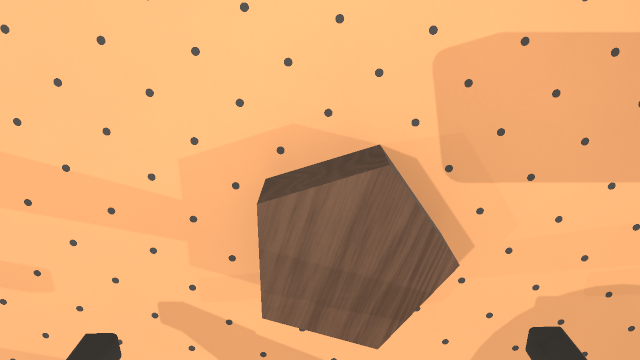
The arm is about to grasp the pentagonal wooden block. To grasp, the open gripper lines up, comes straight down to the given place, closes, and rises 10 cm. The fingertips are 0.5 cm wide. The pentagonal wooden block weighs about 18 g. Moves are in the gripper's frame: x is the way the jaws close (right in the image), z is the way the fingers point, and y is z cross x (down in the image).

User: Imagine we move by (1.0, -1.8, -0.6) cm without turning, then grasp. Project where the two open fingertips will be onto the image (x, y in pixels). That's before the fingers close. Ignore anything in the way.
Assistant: (137, 297) and (592, 291)

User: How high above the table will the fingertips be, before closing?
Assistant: 2.6 cm

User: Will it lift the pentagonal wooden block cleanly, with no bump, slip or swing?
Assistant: No
